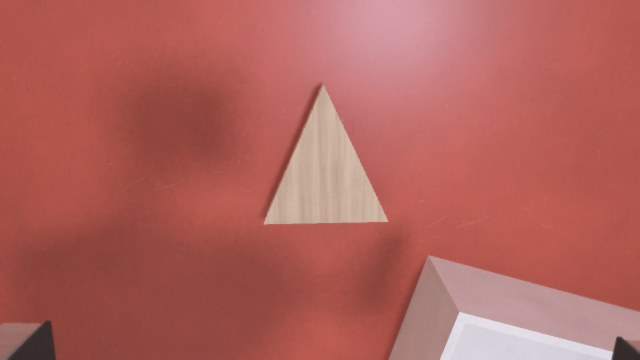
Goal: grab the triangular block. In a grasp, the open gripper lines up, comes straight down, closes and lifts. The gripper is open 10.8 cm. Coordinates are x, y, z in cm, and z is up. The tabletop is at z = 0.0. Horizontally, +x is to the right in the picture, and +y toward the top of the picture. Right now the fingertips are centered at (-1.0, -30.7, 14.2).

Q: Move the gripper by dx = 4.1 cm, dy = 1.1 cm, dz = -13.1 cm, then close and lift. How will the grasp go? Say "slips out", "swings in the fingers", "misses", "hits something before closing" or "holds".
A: hits something before closing
